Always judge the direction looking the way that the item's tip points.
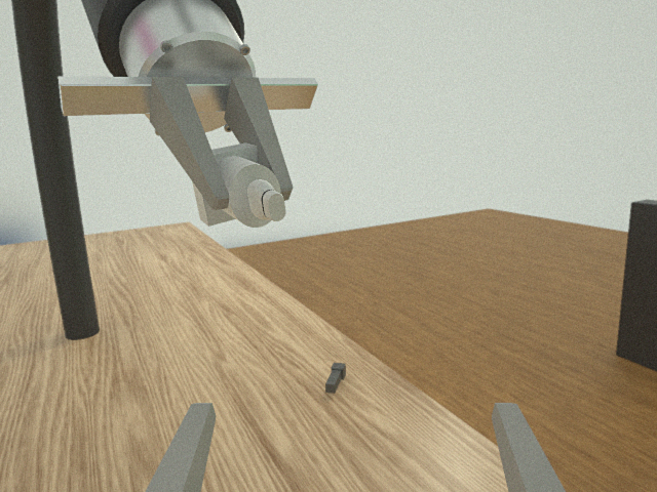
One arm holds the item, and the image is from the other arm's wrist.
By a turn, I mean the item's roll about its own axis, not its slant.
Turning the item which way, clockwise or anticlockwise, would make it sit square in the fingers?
anticlockwise
